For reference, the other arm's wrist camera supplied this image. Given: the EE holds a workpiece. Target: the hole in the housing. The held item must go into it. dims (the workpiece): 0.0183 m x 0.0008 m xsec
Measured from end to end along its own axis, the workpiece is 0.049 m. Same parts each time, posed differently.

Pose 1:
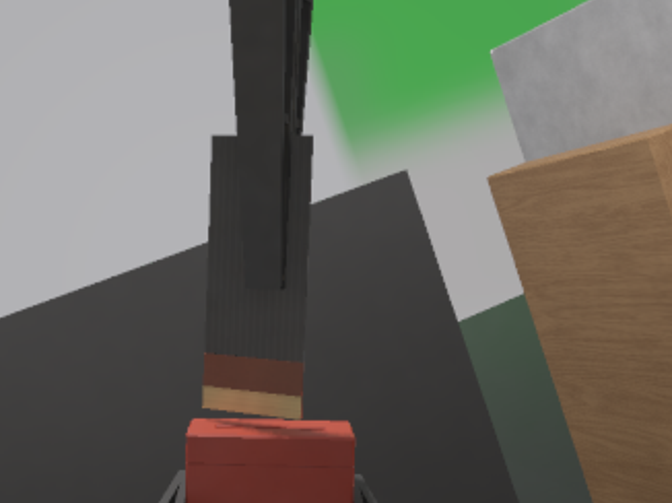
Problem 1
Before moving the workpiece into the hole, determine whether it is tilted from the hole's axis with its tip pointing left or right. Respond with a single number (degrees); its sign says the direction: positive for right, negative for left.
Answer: -1
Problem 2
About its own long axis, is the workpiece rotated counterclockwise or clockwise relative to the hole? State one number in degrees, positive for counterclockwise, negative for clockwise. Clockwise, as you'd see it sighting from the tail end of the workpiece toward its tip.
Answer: -17
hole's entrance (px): [270, 427]
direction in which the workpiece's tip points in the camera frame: [-0.04, 0.99, 0.09]
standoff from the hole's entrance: 1.8 mm

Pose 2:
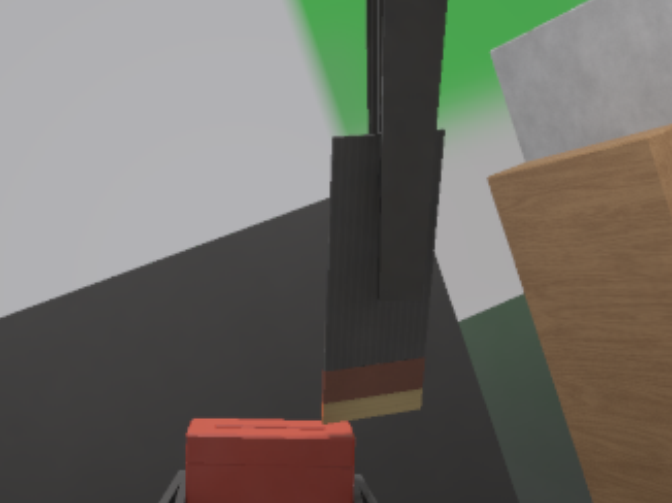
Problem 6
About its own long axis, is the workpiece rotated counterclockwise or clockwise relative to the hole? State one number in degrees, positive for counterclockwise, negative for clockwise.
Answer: 19
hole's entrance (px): [270, 427]
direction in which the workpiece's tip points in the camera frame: [0.01, 0.93, 0.38]
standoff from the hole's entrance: 2.7 mm

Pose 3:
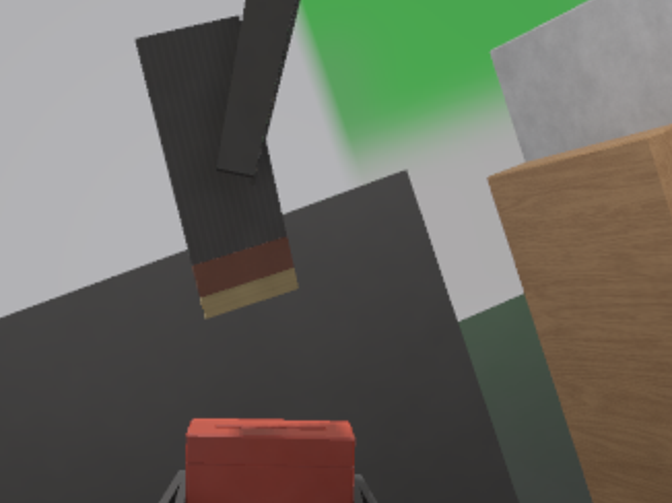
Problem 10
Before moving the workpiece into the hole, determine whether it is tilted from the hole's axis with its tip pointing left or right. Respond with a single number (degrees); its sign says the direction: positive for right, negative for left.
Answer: 13
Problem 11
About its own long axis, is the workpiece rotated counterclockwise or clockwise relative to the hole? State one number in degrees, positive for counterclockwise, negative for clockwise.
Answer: 21
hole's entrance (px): [270, 427]
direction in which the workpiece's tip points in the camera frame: [0.22, 0.93, 0.28]
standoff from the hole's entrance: 21.0 mm

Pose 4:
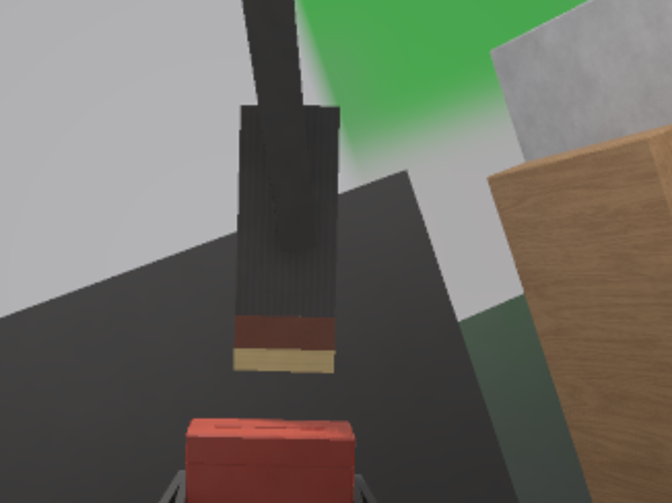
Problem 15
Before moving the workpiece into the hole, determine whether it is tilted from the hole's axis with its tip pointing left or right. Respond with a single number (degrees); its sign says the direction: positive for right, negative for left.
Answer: 0
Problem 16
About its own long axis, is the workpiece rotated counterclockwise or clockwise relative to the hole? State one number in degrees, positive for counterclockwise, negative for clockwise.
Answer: -2
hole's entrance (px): [270, 427]
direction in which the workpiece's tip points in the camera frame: [-0.02, 1.00, -0.01]
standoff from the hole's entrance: 8.4 mm

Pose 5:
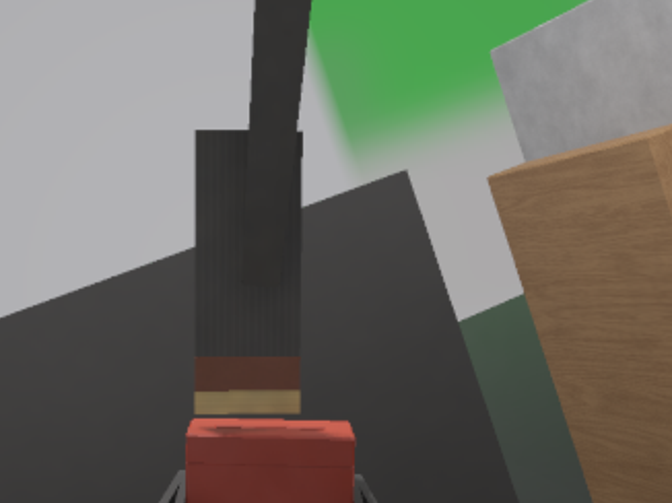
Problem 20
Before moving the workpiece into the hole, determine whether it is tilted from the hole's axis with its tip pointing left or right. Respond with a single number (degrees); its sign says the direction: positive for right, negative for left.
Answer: 0
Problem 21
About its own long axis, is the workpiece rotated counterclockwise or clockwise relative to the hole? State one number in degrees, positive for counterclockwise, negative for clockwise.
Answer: 6
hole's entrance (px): [270, 427]
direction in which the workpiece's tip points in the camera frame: [0.00, 1.00, 0.09]
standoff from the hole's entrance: 2.4 mm

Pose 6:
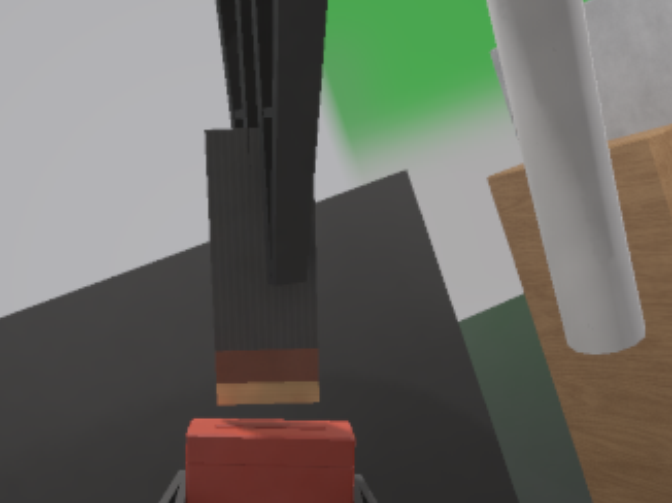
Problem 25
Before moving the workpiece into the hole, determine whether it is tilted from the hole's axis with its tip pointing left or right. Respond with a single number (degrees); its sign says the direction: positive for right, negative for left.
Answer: 3
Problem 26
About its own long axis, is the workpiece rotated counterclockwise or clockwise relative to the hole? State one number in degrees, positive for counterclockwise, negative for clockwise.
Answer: 0
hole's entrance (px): [270, 427]
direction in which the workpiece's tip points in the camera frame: [0.04, 0.98, 0.20]
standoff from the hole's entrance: 3.2 mm

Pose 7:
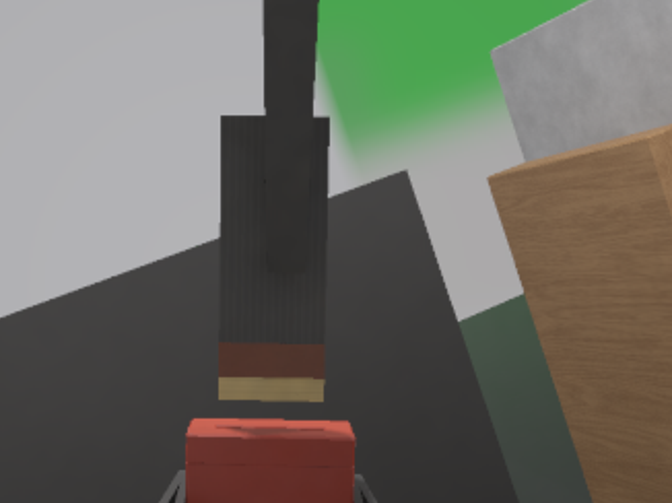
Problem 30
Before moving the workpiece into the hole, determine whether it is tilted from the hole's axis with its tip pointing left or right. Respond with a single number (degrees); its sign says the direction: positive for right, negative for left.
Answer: 0
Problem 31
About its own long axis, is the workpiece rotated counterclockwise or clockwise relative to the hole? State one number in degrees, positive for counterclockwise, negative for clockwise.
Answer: 0
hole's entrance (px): [270, 427]
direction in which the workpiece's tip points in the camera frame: [-0.01, 1.00, 0.09]
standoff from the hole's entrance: 4.8 mm

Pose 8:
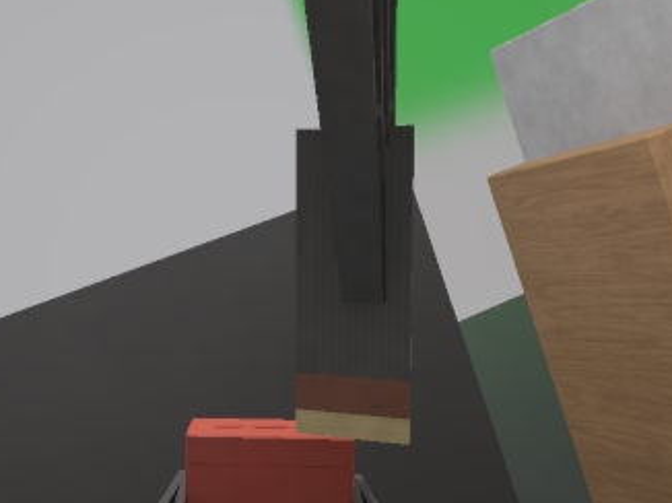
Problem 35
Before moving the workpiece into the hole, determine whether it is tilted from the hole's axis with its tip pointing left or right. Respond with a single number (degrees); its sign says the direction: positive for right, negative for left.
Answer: 1
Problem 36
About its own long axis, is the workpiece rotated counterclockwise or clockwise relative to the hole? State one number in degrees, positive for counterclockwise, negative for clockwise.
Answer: -19
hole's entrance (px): [270, 427]
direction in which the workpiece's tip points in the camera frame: [0.01, 0.99, 0.12]
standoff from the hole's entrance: 1.7 mm
